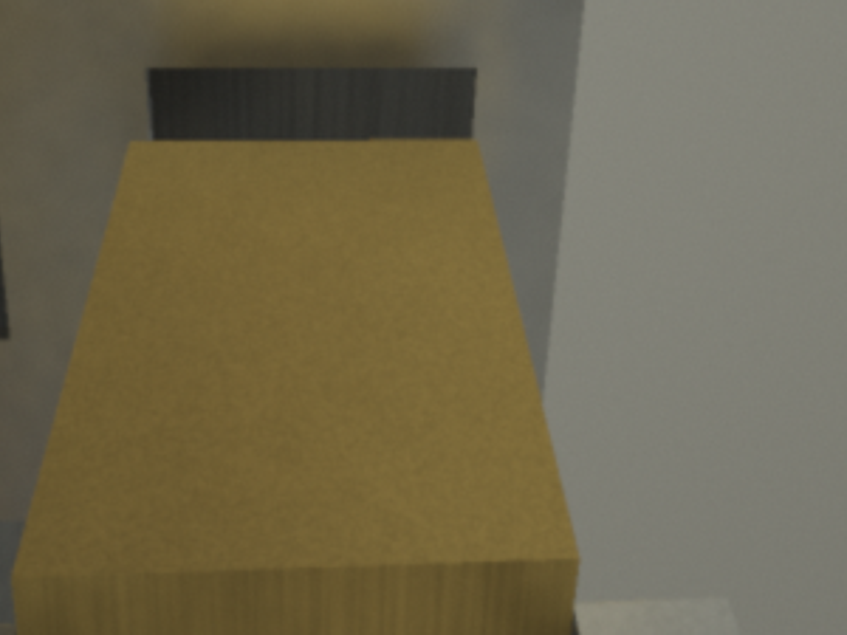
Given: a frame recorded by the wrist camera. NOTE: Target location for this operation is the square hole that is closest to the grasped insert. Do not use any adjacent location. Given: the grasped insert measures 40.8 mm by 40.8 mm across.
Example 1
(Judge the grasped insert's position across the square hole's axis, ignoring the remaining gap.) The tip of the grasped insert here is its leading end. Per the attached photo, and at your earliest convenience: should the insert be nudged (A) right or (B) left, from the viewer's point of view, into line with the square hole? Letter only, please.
A

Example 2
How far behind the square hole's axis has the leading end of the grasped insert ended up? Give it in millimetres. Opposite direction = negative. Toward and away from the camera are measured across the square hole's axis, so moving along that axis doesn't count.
-0.1
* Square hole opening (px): x=311, y=207
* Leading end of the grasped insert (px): x=304, y=283
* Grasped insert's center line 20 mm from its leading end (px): x=303, y=398
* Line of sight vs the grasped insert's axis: 37°
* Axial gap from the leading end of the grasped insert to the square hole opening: 16.7 mm
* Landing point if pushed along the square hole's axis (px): x=305, y=207
